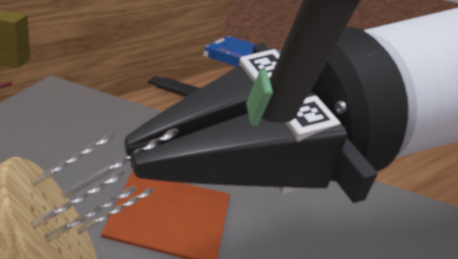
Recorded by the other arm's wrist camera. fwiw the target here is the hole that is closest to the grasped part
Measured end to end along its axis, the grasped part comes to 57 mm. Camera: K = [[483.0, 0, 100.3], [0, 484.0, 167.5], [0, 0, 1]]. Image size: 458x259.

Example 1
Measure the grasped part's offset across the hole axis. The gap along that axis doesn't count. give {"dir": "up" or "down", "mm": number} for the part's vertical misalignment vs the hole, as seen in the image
{"dir": "up", "mm": 1}
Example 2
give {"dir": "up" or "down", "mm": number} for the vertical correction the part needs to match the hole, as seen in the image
{"dir": "down", "mm": 1}
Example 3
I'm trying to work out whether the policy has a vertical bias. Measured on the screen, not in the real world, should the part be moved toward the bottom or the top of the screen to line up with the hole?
Bottom
